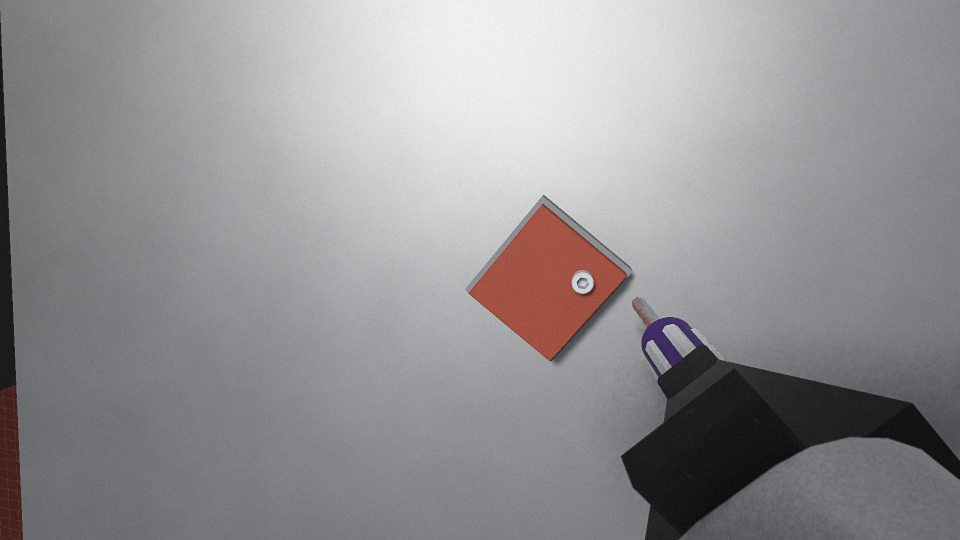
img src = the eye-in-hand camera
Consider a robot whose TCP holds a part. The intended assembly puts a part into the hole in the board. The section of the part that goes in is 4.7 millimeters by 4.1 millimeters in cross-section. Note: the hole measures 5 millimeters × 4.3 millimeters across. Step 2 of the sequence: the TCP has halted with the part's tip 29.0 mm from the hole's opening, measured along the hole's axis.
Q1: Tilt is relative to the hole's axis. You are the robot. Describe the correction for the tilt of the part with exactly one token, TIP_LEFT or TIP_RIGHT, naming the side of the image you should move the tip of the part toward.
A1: TIP_RIGHT
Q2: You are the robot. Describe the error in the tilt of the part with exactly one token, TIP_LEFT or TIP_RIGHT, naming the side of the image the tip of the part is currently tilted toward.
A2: TIP_LEFT
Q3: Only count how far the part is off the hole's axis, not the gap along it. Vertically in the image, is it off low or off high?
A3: Low
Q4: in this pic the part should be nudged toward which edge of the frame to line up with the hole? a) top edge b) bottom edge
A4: a
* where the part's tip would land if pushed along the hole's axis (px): (629, 286)
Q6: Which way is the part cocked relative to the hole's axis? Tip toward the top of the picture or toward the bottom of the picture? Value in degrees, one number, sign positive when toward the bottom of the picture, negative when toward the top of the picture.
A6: -7
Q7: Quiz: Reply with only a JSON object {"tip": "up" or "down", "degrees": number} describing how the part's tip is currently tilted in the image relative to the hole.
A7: {"tip": "up", "degrees": 7}
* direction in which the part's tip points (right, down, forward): [0.00, -0.29, 0.96]
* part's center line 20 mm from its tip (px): (654, 324)
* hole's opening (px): (582, 283)
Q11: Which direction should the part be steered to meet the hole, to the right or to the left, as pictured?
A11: It should be steered to the left.
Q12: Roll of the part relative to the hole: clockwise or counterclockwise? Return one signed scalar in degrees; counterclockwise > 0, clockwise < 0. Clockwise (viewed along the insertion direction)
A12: -12
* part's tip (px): (637, 302)
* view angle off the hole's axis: 11°
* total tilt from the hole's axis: 11°
